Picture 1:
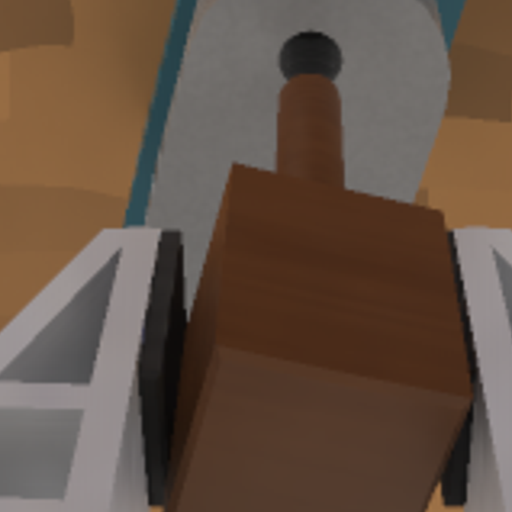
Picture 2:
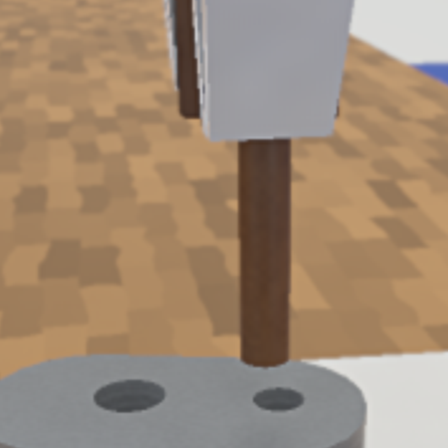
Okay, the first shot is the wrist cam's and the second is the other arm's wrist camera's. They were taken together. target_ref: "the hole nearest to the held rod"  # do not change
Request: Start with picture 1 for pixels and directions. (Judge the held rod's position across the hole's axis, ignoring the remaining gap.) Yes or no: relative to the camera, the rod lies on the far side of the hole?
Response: Yes

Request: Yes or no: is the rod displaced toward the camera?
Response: No
